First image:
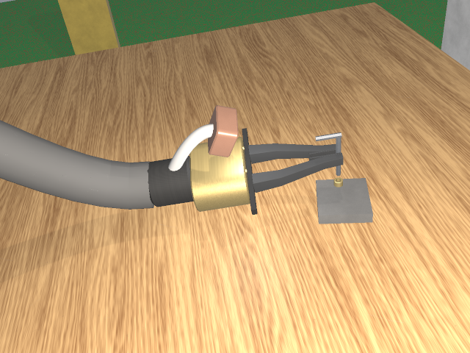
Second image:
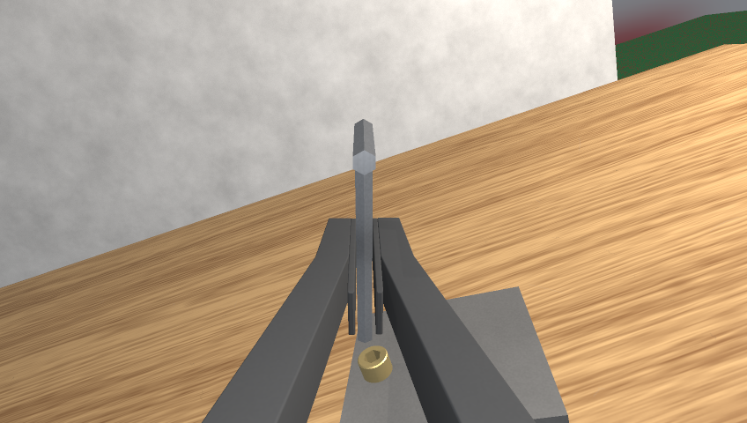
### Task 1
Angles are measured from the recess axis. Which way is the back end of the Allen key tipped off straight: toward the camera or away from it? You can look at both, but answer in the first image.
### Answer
The back end is tipped toward the camera.
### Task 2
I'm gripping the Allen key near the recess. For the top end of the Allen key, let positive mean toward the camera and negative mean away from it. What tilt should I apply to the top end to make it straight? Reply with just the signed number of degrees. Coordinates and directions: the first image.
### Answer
-17
